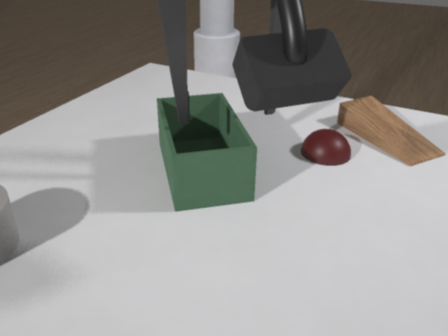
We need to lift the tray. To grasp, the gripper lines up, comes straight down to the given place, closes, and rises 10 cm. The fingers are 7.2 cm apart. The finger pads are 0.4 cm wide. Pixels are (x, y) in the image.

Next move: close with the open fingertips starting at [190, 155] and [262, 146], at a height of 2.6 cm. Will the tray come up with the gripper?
Yes
